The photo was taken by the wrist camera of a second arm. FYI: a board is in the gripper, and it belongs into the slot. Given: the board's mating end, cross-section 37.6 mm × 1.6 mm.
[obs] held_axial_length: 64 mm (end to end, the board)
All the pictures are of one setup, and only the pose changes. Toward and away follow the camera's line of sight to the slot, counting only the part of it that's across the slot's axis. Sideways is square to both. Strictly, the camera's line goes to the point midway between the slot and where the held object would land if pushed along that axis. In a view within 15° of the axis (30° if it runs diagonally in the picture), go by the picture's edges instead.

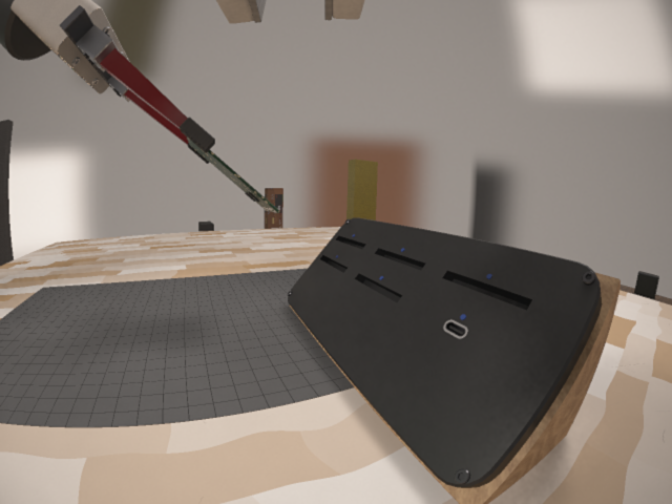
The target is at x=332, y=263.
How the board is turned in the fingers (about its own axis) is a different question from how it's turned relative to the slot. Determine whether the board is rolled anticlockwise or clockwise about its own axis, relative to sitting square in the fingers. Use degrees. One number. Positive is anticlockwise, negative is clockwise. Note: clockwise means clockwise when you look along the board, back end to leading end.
0
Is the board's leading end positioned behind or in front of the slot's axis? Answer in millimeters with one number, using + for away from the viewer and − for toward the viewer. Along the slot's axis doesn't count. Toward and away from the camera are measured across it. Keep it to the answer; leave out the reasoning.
0.0
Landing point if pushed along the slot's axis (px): x=332, y=263
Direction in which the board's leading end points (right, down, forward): [0.69, 0.60, 0.42]

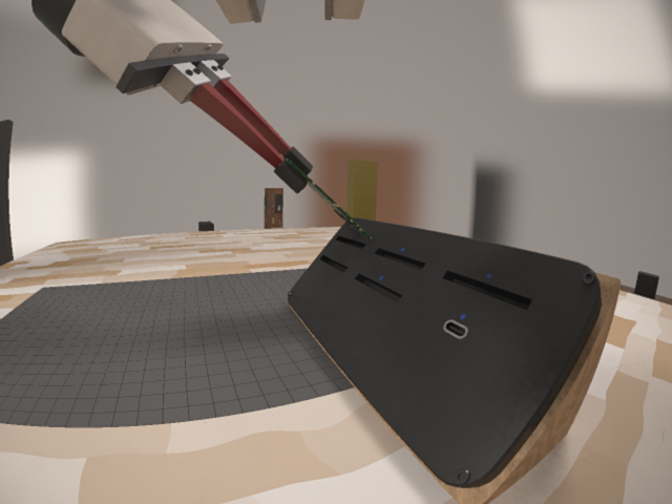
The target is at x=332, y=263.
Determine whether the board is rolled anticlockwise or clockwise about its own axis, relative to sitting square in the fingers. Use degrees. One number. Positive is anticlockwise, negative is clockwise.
25
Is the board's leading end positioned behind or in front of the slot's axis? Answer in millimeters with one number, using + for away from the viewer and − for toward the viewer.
-0.9
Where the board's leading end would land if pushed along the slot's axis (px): x=361, y=232
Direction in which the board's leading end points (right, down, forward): [0.70, 0.60, 0.38]

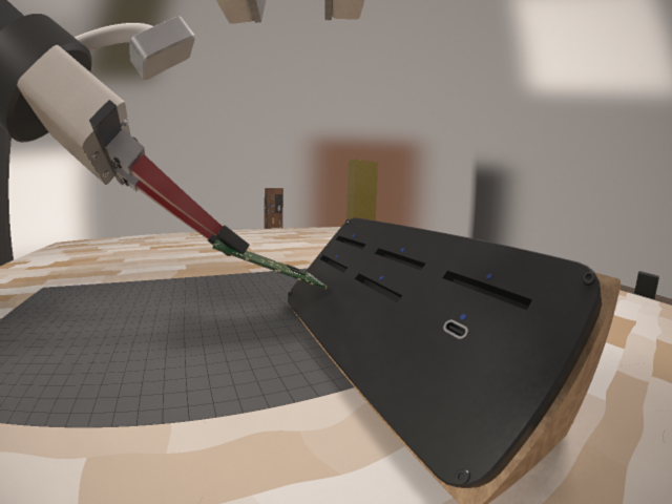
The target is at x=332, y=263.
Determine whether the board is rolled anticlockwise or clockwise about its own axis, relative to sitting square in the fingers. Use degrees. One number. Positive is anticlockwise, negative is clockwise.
-13
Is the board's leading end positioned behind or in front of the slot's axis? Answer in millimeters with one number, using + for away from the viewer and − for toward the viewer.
-7.5
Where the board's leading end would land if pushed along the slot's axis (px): x=321, y=284
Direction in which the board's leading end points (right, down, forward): [0.87, 0.34, 0.36]

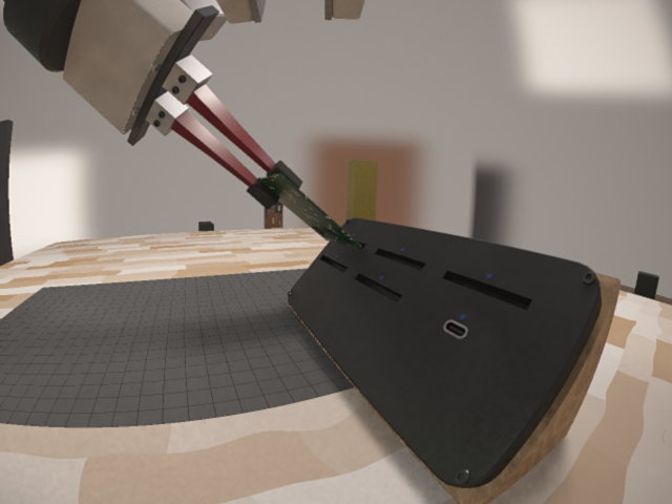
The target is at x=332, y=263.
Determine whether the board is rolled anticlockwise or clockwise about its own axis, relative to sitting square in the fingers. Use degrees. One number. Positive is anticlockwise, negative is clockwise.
-29
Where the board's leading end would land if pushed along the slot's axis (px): x=345, y=245
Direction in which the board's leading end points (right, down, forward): [0.66, 0.53, 0.54]
